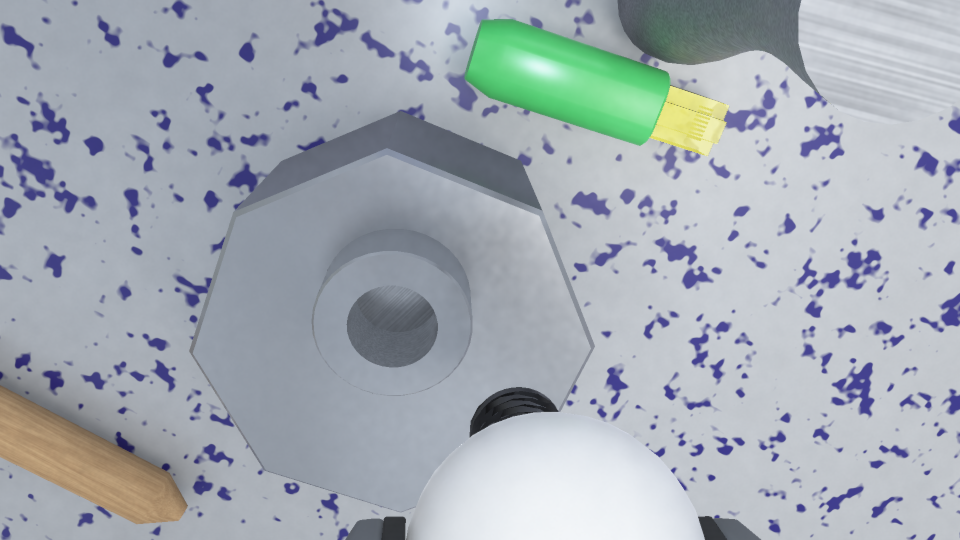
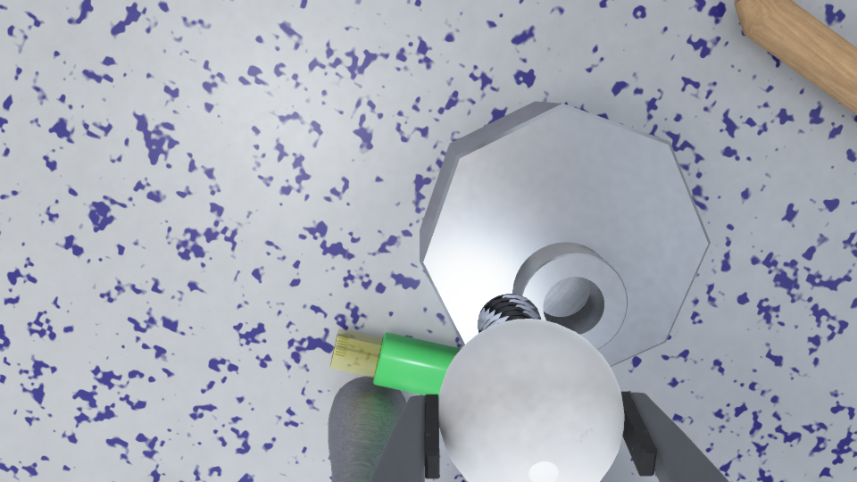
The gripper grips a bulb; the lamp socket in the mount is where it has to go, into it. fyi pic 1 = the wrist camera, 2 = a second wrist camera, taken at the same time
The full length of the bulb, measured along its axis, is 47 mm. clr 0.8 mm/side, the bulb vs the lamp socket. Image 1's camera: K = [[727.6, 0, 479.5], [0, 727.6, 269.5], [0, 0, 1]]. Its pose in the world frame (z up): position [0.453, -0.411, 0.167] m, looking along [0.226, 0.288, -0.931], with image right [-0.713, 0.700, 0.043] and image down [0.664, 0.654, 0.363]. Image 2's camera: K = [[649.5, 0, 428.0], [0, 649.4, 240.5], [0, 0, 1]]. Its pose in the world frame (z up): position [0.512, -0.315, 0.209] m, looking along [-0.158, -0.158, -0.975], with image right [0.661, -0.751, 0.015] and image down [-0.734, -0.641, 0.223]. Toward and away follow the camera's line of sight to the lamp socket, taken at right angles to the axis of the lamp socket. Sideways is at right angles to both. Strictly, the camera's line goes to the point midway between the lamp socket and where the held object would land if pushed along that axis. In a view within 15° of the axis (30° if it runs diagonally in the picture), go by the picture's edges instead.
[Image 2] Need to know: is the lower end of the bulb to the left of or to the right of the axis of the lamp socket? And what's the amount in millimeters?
14.8 mm left

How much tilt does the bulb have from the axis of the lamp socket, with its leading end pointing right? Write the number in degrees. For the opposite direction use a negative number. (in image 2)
5

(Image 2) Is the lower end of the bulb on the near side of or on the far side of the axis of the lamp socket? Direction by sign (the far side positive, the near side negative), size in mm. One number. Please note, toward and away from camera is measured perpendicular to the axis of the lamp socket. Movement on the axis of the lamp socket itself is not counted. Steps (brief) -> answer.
Image 2: leading end at [508, 320], lamp socket at [573, 306]
Image 1: leading end at [516, 429], lamp socket at [392, 327]
Let g be the gap along the axis, d the offset away from image 2's camera, and s the offset to the right in image 2
s ≈ -14.8 mm
In image 2 it looks -5.3 mm out along the axis: 0.39 g + 0.92 d + 0.1 s = -5.3
In image 1 it looks 12.1 mm out along the axis: 0.44 g - 0.72 d + 0.53 s = 12.1
Solving: g = 22.8 mm, d = -13.8 mm
Answer: -13.8

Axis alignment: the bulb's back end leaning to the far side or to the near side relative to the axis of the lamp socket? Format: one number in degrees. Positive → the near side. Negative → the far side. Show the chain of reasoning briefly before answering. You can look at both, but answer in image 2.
Leading end at [508, 320]
30 mm back along its center line: [527, 403]
If it were straight, that would be at [532, 380]
The difference has a component of 18.7 px to the far side
At about 5.35 px/mm, that's 18.7 / 5.35 = 3.5 mm
Its back end leans asin(3.5 / 30) = 7° that way, so its leading end points to the near side
Answer: -7
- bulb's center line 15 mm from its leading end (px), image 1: [530, 481]
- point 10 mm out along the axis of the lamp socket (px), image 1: [388, 354]
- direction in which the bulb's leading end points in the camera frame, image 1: [-0.07, -0.22, 0.97]
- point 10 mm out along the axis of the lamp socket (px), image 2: [583, 319]
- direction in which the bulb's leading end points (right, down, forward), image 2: [0.00, -0.36, 0.93]
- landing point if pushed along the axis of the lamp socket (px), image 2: [496, 289]
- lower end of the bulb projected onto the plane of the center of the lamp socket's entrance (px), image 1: [504, 355]

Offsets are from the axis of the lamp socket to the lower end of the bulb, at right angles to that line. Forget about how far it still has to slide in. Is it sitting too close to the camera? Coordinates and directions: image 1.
No

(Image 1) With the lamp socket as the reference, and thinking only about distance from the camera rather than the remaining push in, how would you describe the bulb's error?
Further from the camera than the target
